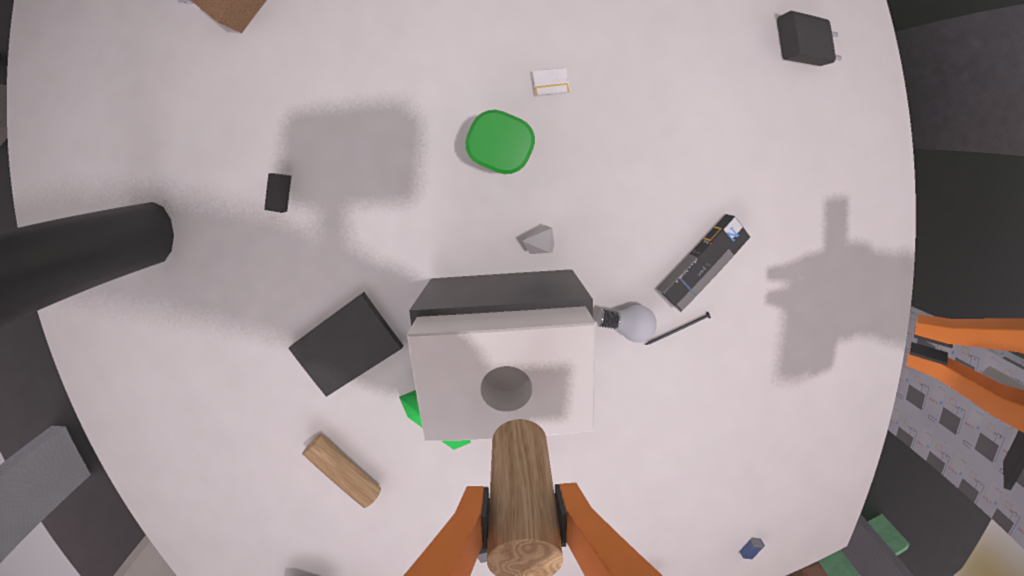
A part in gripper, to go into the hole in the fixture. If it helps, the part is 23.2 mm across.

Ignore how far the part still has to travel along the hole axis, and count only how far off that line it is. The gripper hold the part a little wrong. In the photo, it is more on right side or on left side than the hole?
Right side
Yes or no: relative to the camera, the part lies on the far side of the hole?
Yes
